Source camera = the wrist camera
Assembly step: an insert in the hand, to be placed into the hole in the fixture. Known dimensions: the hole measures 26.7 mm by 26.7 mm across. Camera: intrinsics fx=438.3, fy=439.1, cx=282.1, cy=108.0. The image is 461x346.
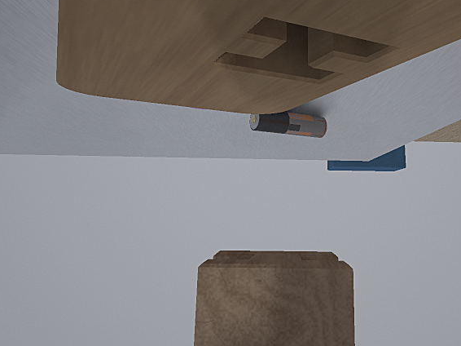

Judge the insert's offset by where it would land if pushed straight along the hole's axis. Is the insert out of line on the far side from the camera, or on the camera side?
On the far side from the camera, 8 mm.
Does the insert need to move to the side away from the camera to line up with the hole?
No
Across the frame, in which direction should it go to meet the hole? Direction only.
right
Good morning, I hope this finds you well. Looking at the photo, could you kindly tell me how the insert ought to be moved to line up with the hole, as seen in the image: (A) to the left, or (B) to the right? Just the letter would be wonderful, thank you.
B
